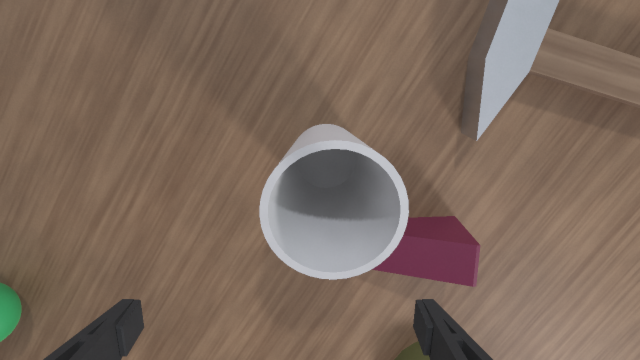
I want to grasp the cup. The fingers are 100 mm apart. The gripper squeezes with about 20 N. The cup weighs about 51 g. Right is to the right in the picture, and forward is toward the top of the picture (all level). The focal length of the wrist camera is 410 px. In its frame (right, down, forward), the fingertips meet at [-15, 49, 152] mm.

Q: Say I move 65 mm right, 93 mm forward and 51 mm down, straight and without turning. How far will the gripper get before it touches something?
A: All the way

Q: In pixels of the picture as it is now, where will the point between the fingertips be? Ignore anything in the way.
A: [435, 50]

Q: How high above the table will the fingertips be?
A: 70 mm
